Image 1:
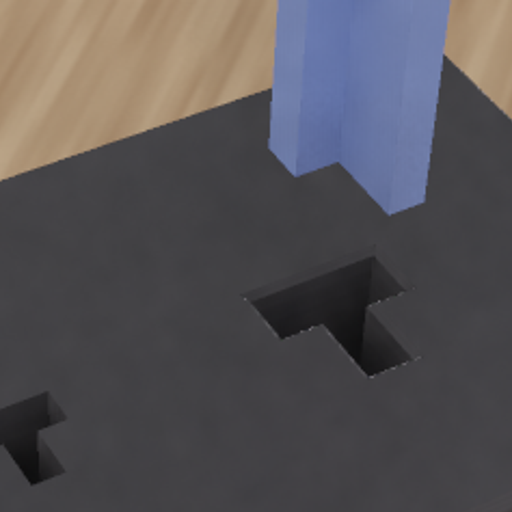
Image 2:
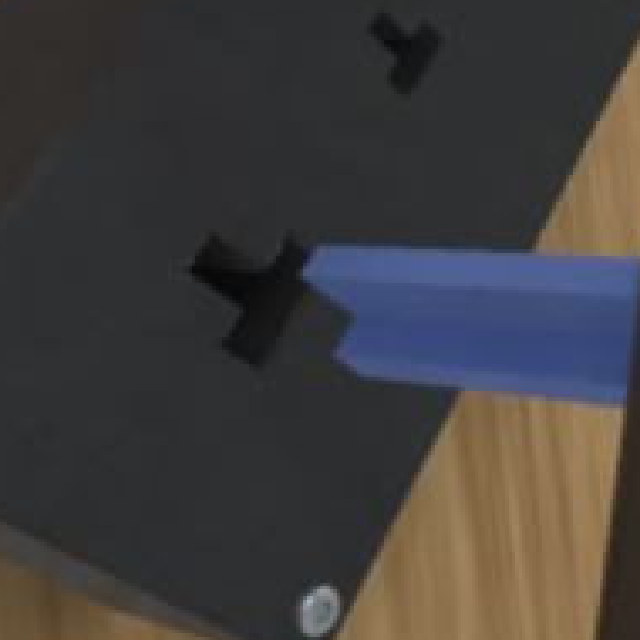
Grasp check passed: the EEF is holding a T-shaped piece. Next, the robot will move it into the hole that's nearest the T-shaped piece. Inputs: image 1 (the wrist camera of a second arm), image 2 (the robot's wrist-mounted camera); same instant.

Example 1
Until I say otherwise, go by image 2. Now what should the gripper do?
It's lined up and straight, so guide it straight in.
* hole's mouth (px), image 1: [351, 317]
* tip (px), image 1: [367, 167]
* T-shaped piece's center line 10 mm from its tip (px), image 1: [377, 70]
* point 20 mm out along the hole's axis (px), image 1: [369, 142]
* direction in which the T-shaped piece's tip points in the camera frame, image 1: [-0.01, 0.64, 0.77]
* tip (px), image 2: [352, 292]
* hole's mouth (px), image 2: [250, 285]
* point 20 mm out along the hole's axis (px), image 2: [369, 293]
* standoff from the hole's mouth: 17.3 mm
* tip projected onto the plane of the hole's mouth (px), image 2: [250, 285]
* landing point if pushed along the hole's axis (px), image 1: [351, 317]
